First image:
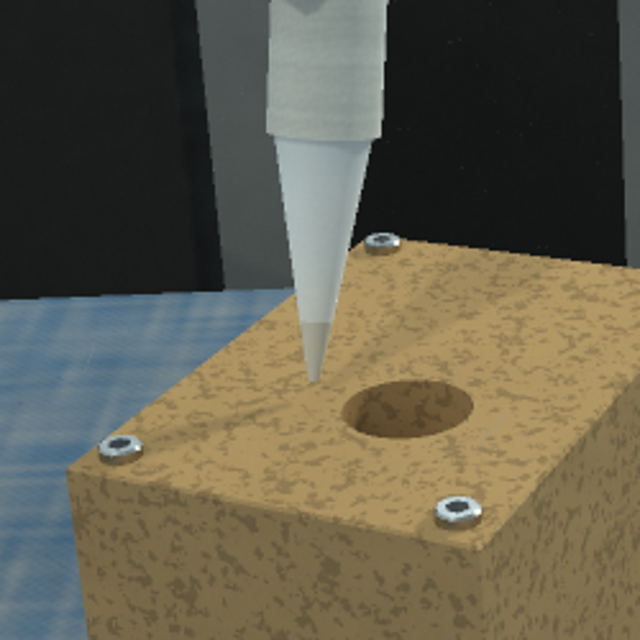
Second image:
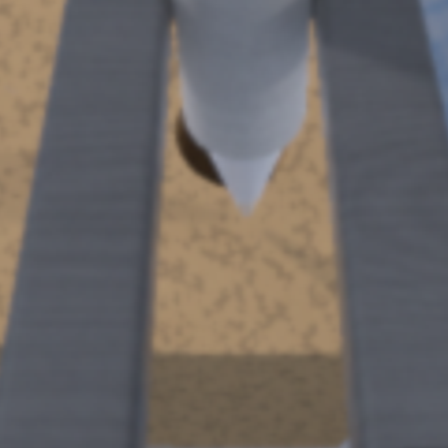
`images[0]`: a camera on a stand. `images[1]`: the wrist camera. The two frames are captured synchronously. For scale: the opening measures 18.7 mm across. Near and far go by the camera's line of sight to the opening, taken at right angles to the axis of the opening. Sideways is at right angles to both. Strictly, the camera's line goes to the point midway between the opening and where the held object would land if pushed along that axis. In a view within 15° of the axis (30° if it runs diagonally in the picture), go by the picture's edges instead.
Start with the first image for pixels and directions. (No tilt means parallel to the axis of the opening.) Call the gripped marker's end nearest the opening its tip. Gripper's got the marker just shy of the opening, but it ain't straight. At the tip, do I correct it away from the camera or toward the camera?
Away
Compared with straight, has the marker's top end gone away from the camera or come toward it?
Away
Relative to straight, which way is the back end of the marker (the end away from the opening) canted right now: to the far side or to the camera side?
Far side
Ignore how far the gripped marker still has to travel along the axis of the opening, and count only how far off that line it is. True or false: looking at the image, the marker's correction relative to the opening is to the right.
True
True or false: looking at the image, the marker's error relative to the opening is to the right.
False
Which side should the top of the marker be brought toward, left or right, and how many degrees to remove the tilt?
Left, 6.9°
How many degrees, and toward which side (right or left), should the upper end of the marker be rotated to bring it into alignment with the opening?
6.9° to the left
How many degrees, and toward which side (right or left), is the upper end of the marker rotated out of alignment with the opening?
6.9° to the right
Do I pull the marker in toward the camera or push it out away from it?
Pull it in toward the camera, 6.4 mm.
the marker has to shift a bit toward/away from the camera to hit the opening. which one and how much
toward, 6.4 mm
